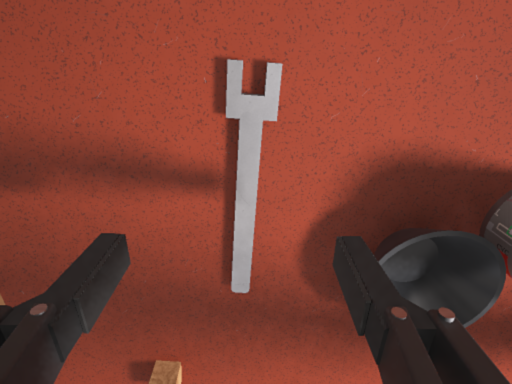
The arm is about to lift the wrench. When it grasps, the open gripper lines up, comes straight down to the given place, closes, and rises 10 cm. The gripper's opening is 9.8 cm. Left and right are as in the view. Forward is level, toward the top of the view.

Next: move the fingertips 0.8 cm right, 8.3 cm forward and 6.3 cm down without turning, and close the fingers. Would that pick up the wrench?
Yes

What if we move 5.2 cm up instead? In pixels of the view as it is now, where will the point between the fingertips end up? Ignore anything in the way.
(220, 346)

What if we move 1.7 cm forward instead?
(230, 218)

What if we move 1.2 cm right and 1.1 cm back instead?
(256, 268)
